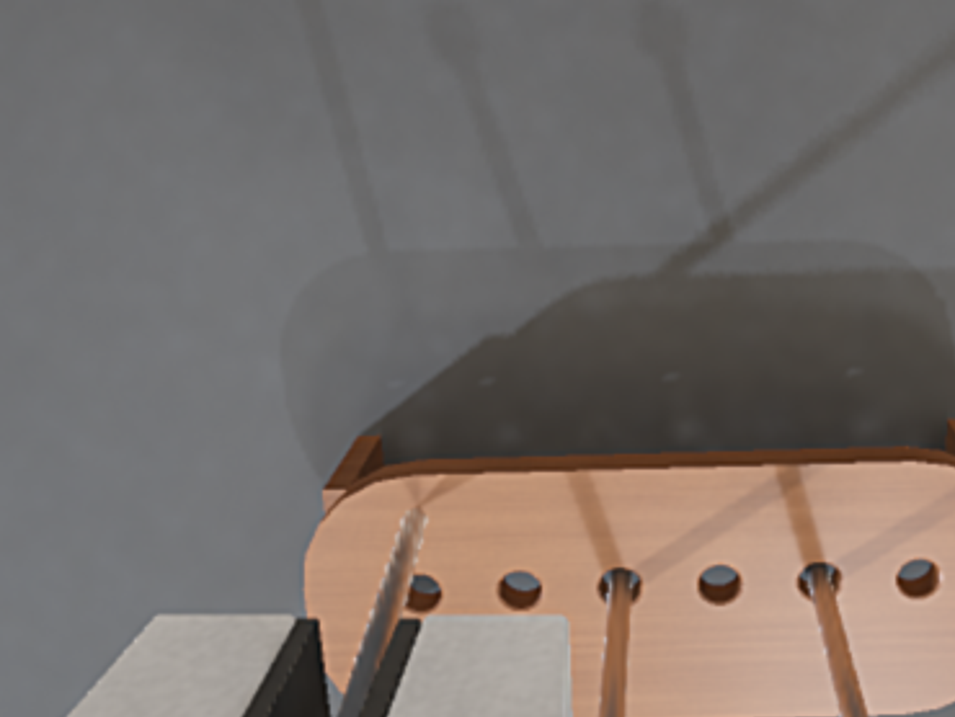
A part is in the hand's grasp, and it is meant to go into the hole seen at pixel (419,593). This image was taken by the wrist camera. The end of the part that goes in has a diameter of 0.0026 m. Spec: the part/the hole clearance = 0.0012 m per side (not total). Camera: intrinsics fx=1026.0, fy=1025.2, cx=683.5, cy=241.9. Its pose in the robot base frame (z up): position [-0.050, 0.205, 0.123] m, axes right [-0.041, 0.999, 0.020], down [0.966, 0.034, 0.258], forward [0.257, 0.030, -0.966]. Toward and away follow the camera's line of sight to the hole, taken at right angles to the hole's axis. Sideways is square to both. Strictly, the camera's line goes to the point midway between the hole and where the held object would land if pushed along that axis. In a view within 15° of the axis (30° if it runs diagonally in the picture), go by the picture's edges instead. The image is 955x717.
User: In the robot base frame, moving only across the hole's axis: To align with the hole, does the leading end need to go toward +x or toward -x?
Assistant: +x

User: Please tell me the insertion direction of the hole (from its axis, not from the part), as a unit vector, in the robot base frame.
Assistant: [0.00, 0.00, -1.00]

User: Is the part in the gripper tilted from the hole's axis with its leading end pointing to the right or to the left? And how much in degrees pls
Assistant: left, 3.2°

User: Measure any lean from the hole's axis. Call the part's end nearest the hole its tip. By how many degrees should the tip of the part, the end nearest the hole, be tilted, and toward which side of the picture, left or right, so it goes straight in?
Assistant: 3.2° to the right

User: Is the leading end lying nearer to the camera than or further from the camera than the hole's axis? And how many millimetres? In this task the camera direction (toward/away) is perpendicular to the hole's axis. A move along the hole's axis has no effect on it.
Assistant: nearer, 10.5 mm

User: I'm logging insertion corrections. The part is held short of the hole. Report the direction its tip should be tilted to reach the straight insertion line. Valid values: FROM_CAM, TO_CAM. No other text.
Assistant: TO_CAM

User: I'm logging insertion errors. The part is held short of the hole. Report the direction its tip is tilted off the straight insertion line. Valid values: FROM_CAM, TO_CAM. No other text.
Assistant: FROM_CAM

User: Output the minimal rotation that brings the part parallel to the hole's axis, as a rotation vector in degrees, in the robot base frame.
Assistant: [7, 10, 0]
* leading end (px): [418, 507]
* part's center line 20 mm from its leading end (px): [396, 582]
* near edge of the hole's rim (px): [427, 576]
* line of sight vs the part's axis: 20.3°
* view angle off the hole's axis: 35.8°
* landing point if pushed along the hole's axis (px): [418, 506]
